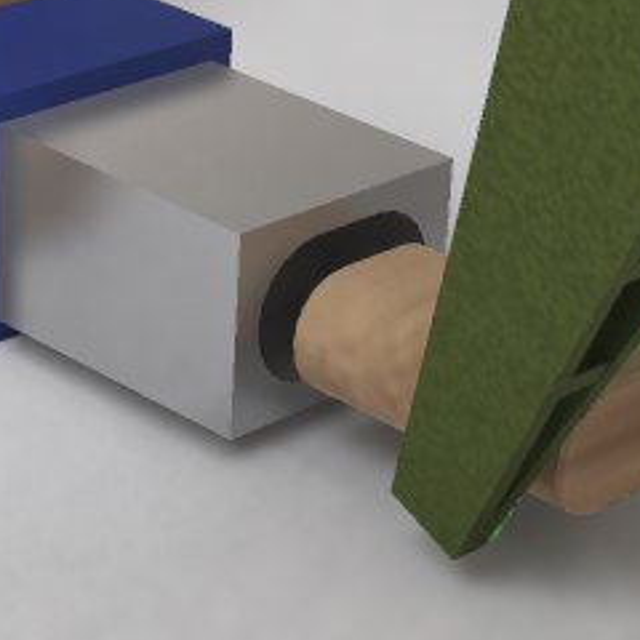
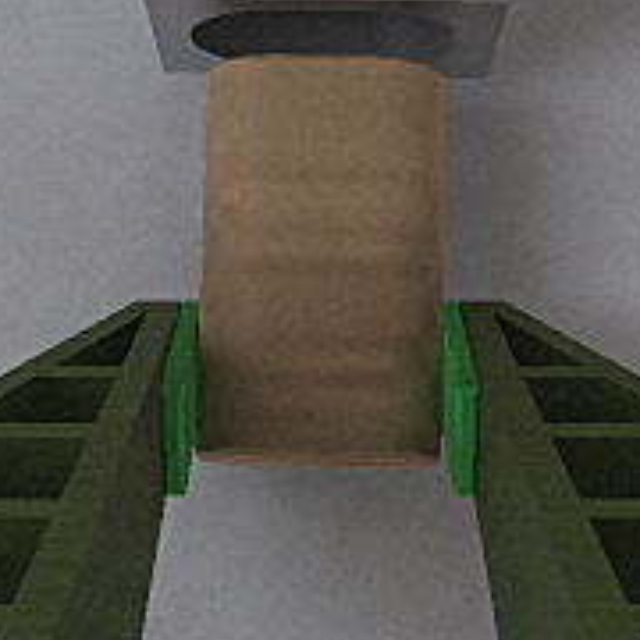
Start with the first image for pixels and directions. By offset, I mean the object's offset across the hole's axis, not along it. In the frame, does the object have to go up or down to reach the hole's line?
It has to go up in the frame.
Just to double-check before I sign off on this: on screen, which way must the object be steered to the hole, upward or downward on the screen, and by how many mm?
Upward, 0.7 mm
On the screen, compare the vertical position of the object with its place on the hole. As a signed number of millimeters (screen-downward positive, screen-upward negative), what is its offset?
+0.7 mm
